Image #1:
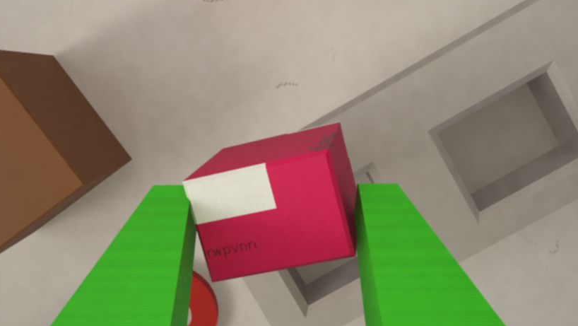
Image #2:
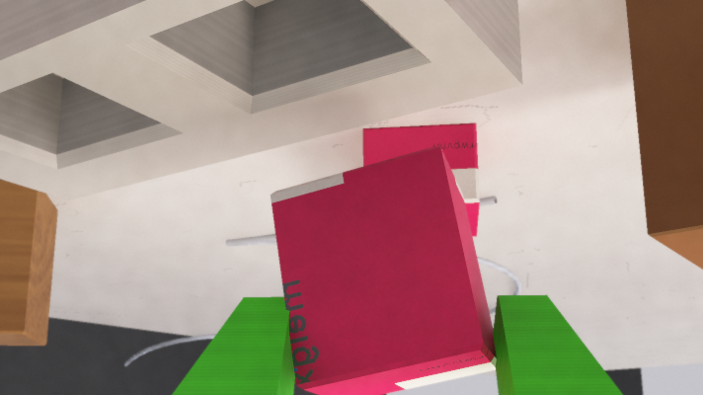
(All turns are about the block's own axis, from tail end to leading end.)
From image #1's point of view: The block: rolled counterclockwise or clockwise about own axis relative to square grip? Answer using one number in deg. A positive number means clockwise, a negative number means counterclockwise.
-14

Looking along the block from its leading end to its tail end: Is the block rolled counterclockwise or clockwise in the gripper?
clockwise
